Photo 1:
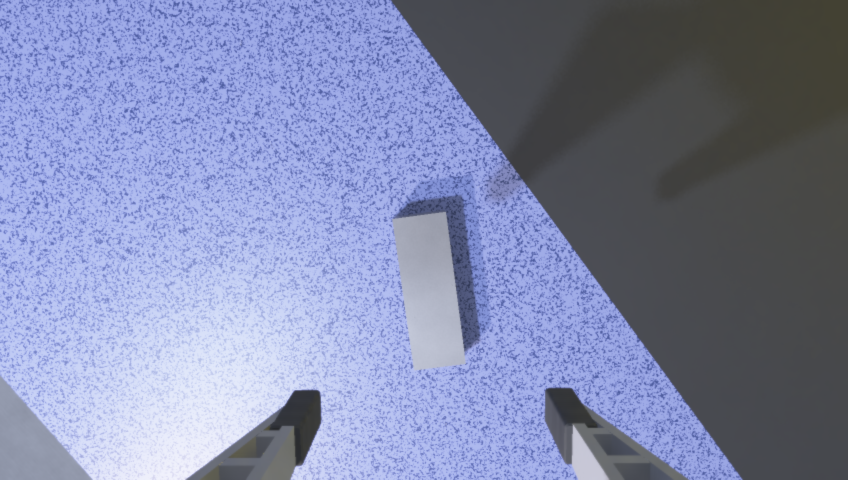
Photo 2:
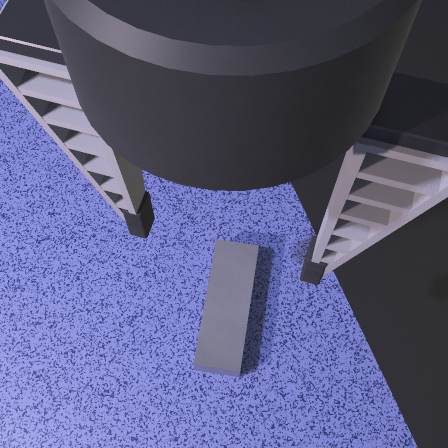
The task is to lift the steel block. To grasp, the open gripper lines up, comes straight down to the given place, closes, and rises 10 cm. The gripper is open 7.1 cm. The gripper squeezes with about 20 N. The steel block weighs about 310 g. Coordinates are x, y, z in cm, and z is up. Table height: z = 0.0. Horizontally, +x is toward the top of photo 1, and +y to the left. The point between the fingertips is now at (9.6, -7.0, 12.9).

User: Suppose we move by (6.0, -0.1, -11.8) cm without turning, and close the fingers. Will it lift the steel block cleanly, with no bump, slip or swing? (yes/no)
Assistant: no
